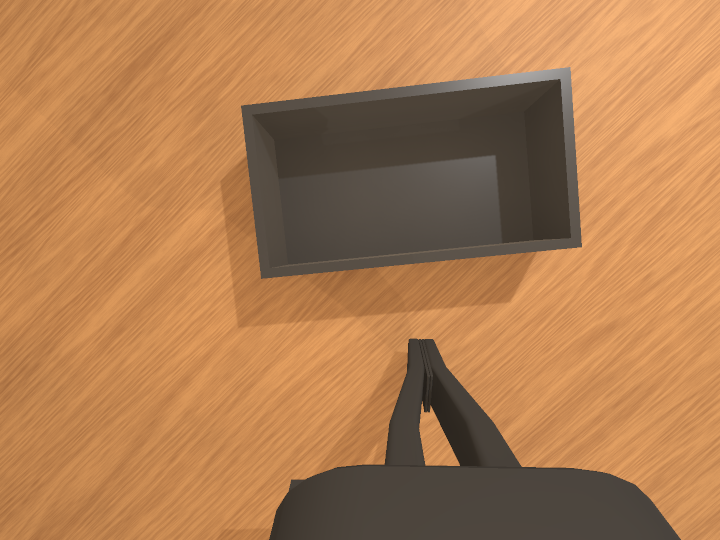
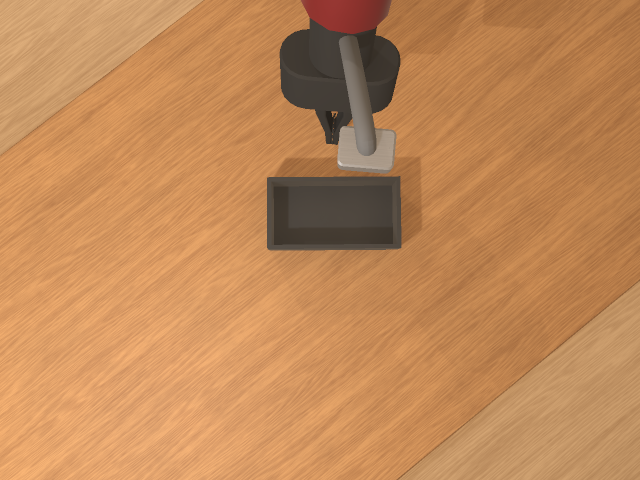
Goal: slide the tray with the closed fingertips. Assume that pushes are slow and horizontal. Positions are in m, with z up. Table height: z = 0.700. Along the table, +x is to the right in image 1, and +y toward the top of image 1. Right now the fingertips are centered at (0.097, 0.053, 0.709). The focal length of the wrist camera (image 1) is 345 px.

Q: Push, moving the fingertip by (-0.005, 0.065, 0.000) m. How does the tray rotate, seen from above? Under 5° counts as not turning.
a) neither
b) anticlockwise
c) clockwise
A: a
